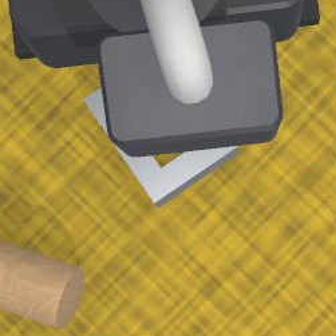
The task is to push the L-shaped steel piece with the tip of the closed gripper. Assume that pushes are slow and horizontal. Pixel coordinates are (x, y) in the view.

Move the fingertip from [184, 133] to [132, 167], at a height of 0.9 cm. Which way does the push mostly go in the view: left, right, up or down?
left

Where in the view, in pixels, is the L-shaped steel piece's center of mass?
[157, 152]

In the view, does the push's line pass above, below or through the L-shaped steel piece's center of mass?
Through it

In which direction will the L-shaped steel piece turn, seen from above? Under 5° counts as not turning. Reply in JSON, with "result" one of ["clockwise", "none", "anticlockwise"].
{"result": "none"}
